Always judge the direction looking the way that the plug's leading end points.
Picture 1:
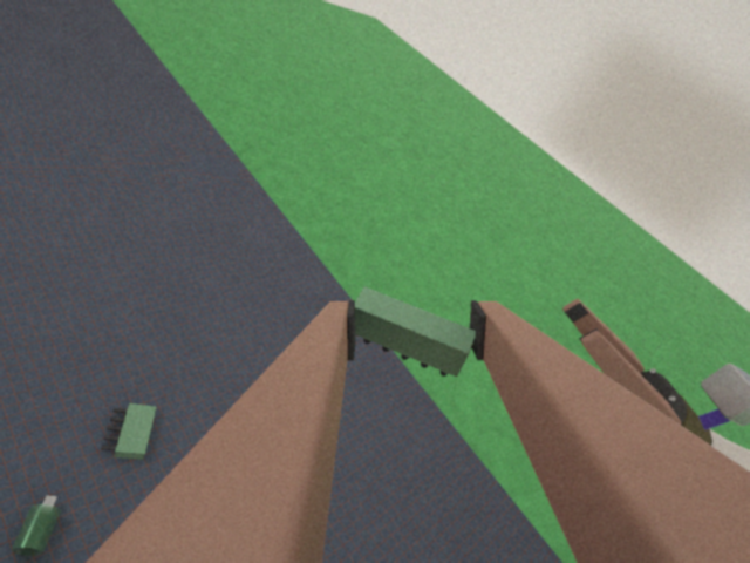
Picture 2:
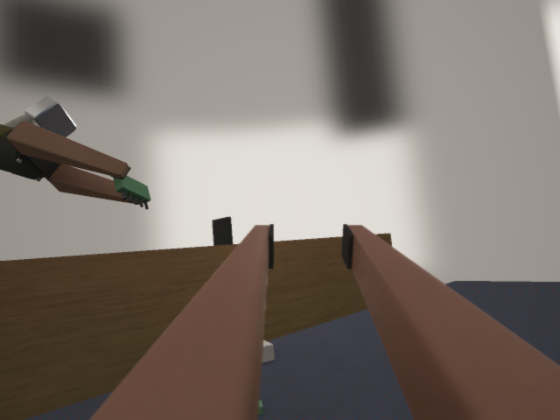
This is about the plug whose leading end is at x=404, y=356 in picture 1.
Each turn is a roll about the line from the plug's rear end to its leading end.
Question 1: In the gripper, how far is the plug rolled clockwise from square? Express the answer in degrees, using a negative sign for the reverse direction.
23.5
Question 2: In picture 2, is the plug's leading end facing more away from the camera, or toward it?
Toward
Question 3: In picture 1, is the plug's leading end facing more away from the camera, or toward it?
Away
